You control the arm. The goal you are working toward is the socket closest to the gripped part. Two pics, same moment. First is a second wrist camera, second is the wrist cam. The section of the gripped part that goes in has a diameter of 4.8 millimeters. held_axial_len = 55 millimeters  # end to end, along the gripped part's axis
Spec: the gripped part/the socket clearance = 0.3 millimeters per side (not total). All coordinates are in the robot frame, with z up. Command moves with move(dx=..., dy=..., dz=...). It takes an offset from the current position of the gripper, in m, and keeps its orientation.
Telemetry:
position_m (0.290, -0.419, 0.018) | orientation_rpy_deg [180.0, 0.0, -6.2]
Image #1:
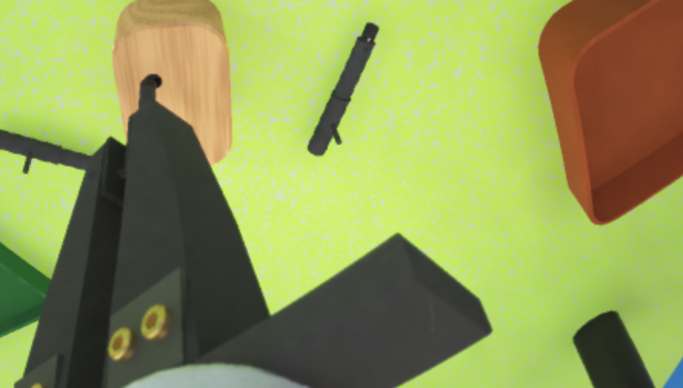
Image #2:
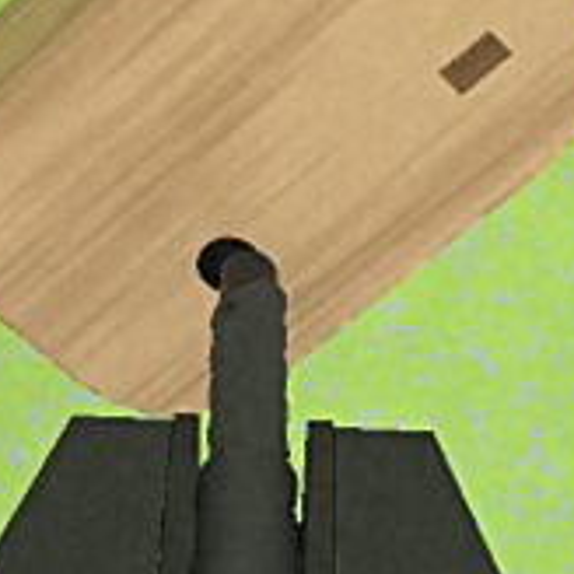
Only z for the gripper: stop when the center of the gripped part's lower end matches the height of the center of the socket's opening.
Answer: move(dx=0.000, dy=0.000, dz=0.000)
